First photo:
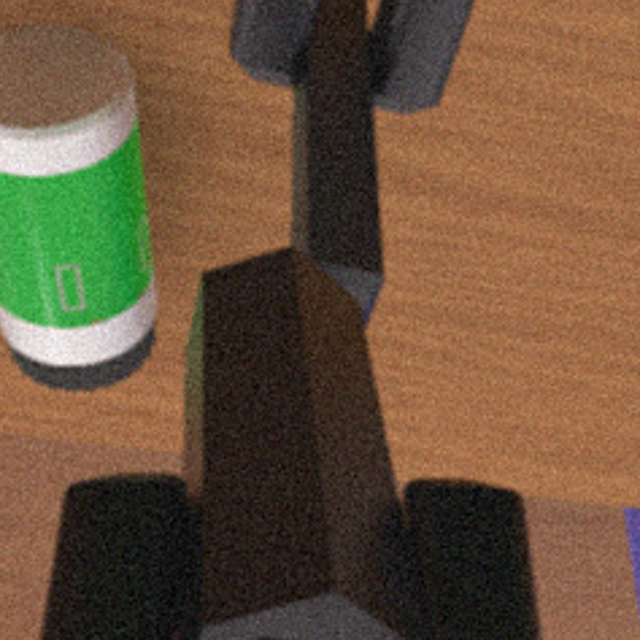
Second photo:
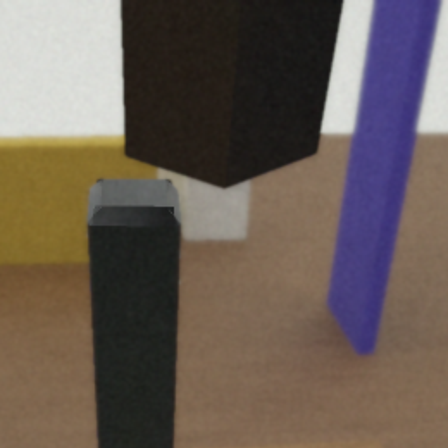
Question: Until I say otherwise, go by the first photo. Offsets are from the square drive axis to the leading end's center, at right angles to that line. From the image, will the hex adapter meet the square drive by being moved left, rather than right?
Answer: No

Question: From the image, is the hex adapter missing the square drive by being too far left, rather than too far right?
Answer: Yes

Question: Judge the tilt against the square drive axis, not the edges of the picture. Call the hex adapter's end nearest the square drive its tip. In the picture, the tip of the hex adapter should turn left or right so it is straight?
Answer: right

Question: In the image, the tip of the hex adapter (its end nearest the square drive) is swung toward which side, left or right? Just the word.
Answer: left

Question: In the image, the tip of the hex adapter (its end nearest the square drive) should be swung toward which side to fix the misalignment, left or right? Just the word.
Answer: right

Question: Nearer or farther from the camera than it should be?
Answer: nearer

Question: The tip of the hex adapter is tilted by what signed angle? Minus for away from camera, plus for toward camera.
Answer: -12°

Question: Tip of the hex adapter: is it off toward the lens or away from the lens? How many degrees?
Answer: Away from the lens, 12°

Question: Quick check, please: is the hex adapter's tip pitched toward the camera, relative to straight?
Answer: No
